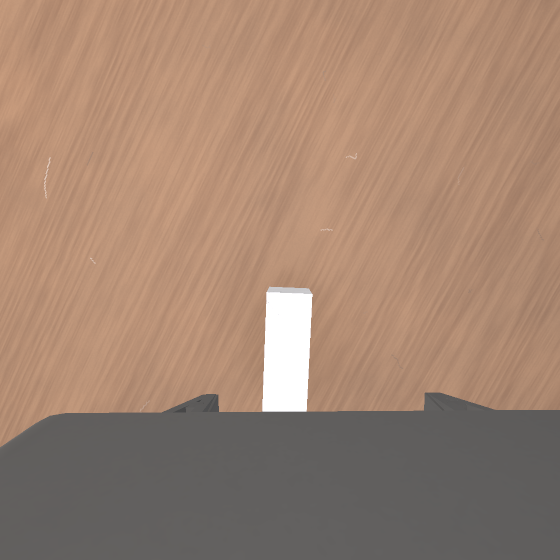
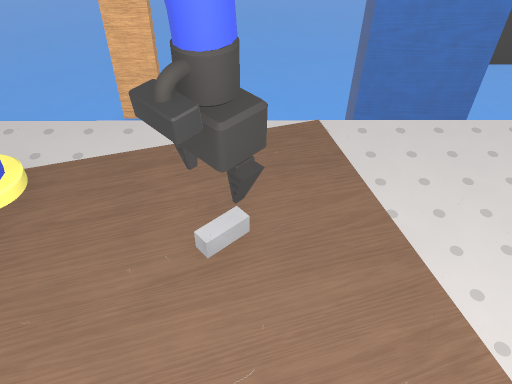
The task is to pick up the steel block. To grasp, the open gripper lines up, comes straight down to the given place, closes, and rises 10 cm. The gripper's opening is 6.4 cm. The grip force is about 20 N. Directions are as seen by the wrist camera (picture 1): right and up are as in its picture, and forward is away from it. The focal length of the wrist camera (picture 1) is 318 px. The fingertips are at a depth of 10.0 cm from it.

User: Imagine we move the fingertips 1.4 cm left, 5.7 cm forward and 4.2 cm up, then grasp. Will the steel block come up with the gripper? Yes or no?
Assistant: No

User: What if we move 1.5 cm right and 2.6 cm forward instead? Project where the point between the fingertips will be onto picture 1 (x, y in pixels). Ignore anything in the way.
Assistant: (351, 382)

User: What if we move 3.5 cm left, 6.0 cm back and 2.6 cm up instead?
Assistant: (99, 399)

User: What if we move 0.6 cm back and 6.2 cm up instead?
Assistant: (323, 207)

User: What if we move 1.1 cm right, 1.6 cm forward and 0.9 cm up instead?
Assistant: (344, 366)

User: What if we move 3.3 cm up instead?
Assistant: (320, 305)

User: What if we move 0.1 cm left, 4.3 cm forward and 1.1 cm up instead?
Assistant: (306, 346)

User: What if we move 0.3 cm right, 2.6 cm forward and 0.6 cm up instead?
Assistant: (321, 368)
